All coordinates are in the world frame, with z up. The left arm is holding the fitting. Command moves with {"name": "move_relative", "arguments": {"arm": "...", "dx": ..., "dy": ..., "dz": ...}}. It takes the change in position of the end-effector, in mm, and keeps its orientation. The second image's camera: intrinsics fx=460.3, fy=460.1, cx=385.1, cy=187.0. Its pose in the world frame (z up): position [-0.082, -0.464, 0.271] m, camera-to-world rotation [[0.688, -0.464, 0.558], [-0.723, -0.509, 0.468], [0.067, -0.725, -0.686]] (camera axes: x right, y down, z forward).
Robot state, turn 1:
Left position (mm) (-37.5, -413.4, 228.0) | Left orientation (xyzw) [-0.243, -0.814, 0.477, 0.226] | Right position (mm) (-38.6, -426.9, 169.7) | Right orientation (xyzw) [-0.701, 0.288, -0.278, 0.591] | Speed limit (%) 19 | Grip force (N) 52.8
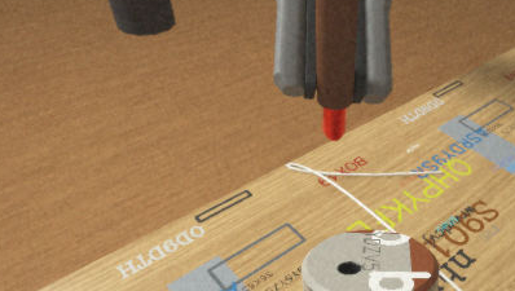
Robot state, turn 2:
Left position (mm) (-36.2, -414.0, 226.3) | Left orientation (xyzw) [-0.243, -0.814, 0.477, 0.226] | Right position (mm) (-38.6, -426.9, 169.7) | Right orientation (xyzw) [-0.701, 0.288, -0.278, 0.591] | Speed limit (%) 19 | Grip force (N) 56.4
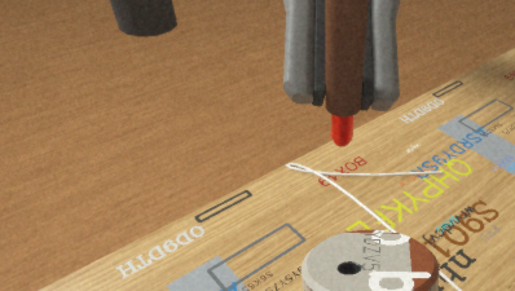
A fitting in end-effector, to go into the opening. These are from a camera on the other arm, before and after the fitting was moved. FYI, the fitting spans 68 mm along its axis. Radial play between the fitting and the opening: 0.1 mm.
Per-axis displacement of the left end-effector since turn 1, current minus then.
(1.3, -0.6, -1.7)
